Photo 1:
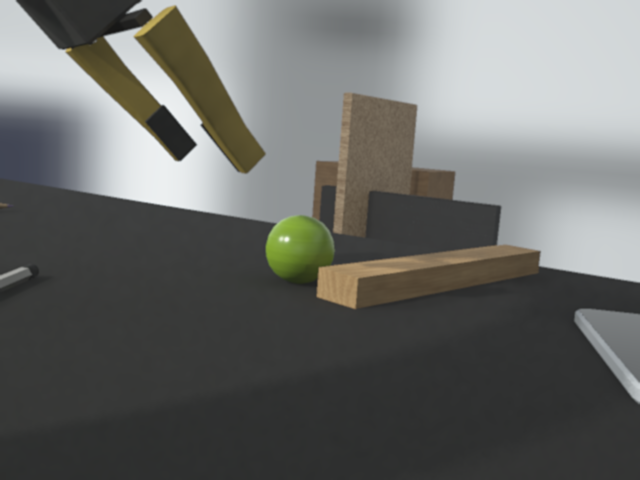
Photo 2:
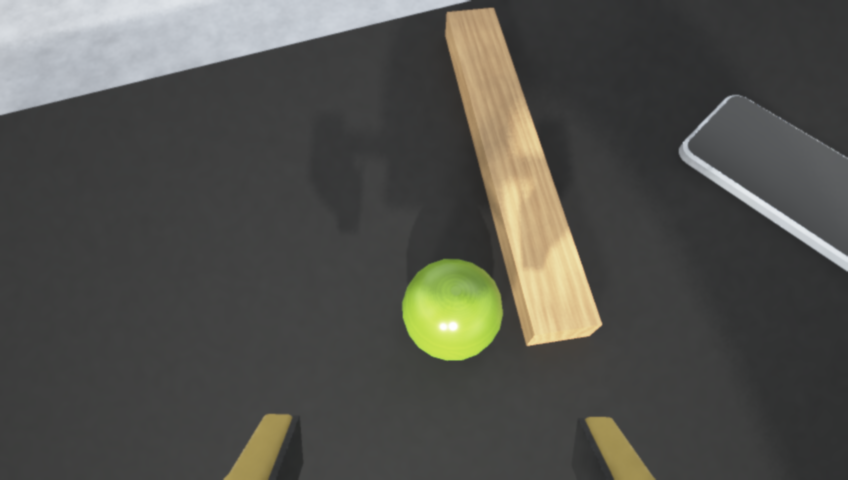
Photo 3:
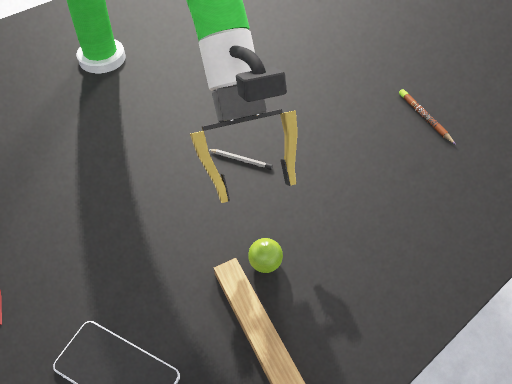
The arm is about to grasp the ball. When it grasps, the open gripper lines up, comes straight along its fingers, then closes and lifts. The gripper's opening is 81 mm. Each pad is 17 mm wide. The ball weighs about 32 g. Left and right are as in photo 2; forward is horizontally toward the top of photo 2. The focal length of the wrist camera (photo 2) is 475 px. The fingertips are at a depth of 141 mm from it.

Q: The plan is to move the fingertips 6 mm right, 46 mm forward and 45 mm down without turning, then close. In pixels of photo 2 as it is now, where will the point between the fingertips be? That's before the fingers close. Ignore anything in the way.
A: (447, 332)

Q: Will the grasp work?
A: No

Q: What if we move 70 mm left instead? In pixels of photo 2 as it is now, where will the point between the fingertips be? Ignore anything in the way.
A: (201, 439)

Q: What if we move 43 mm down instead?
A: (433, 449)

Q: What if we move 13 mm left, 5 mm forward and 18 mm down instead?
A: (398, 427)
